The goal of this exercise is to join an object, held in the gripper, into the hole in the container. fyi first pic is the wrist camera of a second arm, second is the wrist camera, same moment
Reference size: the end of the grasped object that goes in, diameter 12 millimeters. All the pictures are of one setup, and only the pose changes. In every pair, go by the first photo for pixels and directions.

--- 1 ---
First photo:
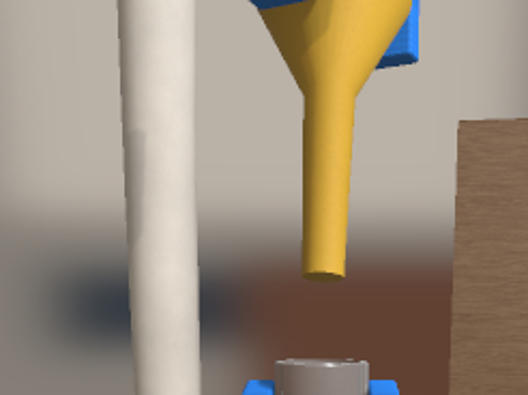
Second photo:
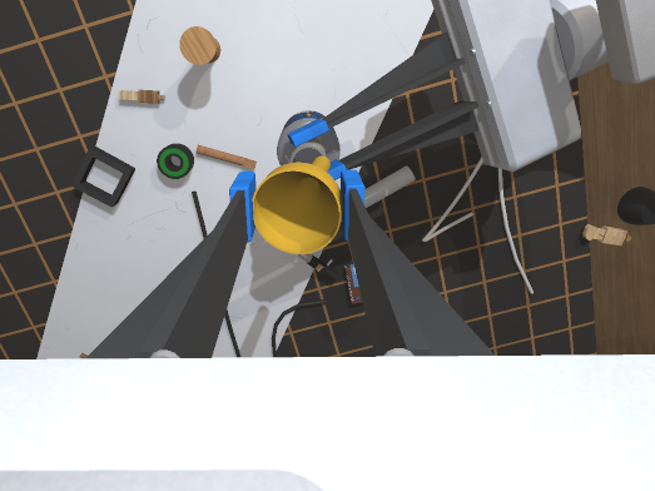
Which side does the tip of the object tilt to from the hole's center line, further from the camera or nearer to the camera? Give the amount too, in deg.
Nearer, 10°
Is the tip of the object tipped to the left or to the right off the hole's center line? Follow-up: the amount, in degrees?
Left, 2°
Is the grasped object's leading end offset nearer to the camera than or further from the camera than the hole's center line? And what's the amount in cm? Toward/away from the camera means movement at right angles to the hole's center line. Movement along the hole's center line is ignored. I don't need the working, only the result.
Nearer, 0.86 cm
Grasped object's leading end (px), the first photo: [322, 277]
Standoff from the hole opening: 1.95 cm

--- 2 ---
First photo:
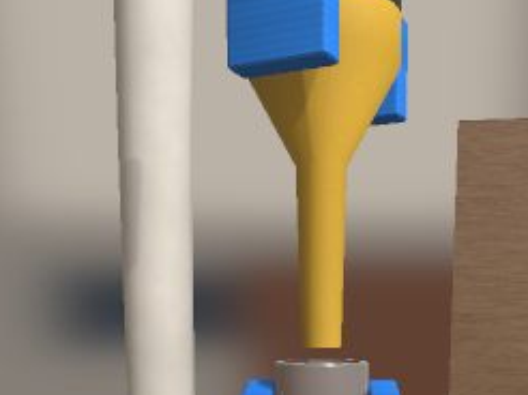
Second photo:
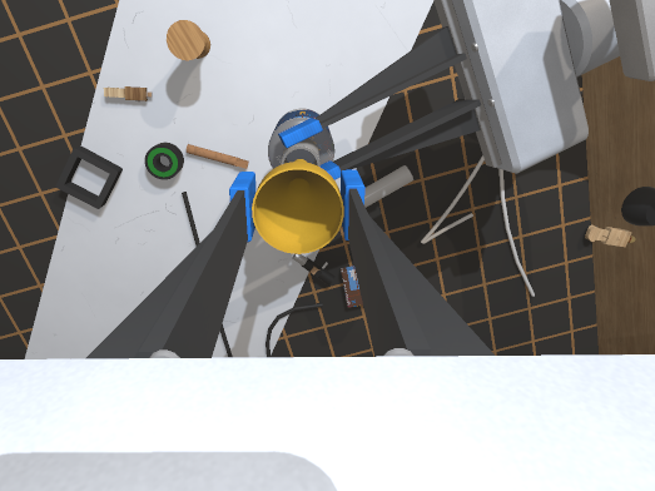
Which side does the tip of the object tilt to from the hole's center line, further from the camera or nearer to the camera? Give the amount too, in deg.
0°
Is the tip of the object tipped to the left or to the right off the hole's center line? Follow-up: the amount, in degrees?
0°
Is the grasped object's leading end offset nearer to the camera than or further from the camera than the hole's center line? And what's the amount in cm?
0.00 cm
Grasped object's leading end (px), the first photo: [321, 346]
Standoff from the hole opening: 0.35 cm

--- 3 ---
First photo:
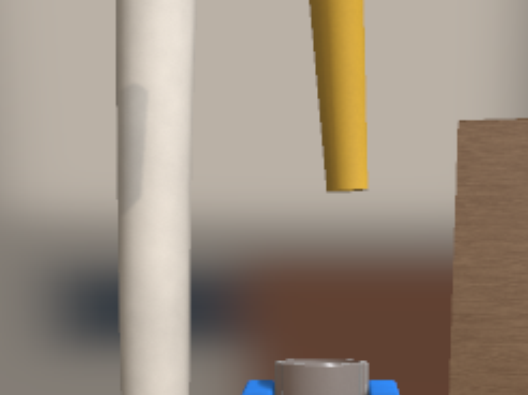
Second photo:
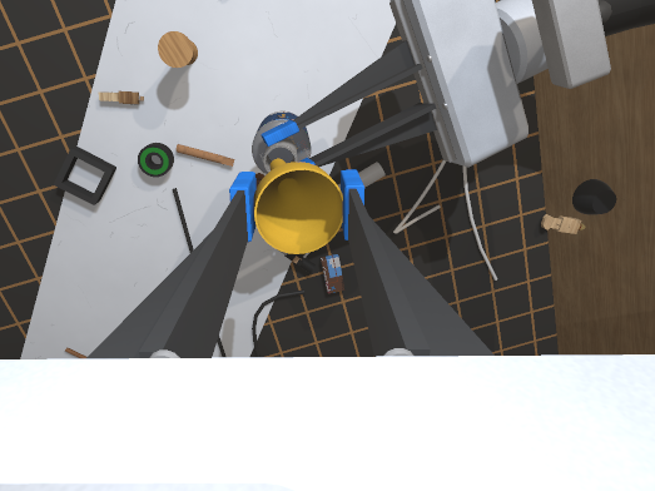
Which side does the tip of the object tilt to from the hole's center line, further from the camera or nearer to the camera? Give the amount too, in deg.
Further, 7°
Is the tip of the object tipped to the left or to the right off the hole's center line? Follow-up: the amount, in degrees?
Right, 4°
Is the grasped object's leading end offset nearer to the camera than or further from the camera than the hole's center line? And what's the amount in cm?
Nearer, 0.25 cm
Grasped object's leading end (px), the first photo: [347, 190]
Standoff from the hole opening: 3.96 cm

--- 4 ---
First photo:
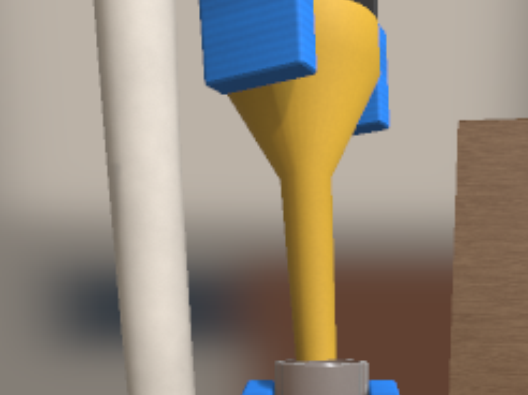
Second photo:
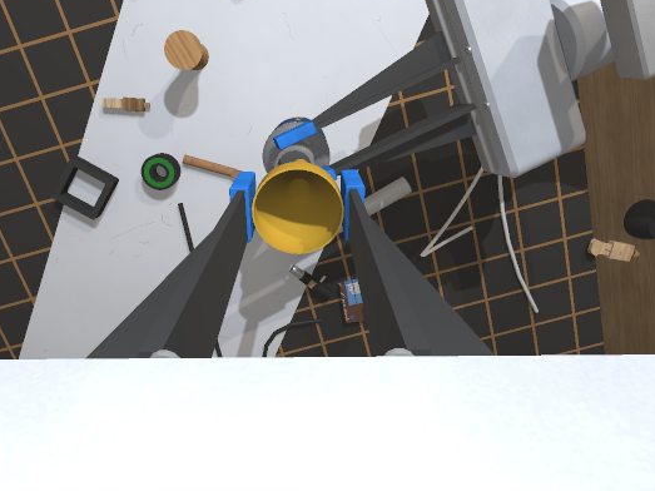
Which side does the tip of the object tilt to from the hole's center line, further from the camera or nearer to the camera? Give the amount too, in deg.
Nearer, 1°
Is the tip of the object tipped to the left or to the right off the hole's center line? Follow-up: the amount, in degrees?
Right, 3°
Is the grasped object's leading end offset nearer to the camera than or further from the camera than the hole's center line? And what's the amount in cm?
Nearer, 0.32 cm
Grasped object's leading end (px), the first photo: [316, 360]
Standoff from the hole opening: 0.04 cm
